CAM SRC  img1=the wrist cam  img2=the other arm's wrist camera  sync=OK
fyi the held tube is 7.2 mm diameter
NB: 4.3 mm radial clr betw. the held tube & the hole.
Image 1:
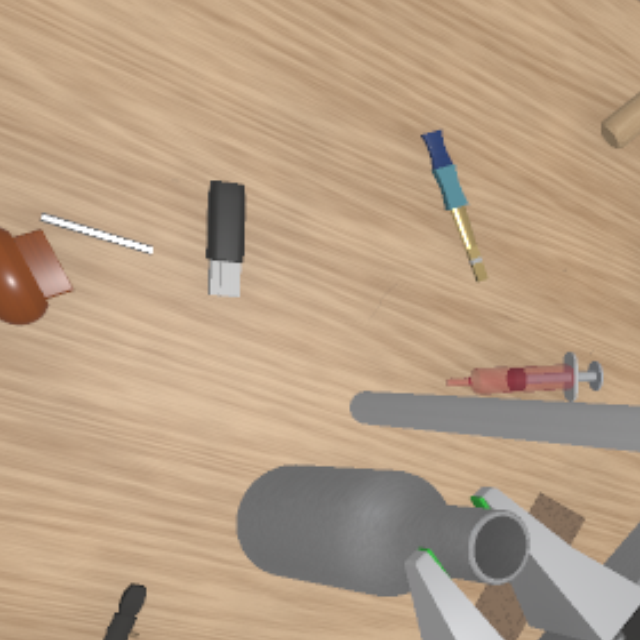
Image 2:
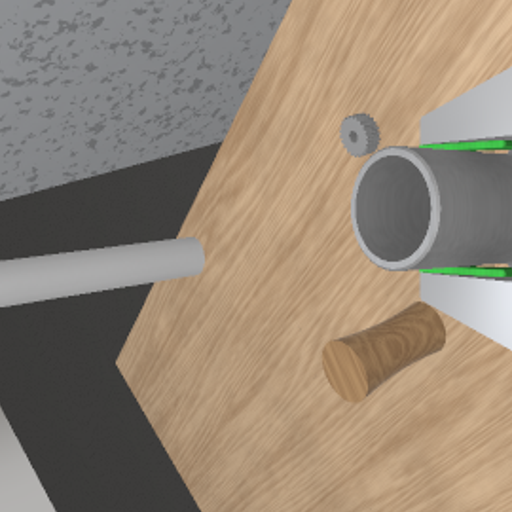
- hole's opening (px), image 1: (500, 547)
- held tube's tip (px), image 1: (365, 407)
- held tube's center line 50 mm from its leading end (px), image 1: (491, 417)
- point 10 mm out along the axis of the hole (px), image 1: (526, 550)
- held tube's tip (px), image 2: (193, 255)
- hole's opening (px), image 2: (391, 208)
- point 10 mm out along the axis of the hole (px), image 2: (340, 208)
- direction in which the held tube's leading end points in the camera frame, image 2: [0.69, -0.09, 0.72]
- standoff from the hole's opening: 2 mm
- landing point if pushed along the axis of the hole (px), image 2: (204, 255)
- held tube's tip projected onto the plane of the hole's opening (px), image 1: (360, 407)
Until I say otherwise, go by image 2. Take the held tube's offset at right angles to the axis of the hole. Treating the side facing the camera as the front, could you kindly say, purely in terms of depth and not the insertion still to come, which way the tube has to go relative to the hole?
Toward the front
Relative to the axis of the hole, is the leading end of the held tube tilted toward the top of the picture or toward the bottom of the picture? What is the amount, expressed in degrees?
up, 5.0°
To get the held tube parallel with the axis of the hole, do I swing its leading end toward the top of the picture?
no
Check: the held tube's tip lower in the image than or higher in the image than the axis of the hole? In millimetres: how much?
lower, 7 mm
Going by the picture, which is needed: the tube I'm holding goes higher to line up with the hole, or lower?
higher
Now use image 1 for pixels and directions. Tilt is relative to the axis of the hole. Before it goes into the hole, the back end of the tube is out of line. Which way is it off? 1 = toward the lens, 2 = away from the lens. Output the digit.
1
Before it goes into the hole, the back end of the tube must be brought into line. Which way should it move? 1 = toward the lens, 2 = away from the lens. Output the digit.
2
